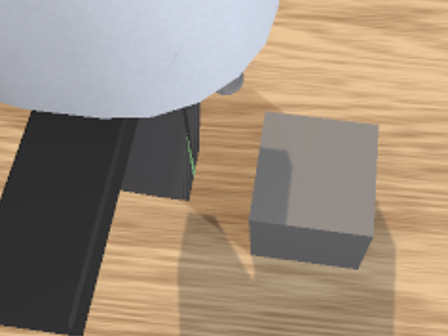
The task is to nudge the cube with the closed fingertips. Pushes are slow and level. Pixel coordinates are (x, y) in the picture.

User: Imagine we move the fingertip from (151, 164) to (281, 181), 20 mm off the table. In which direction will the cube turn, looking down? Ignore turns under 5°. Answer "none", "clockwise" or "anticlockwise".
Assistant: none
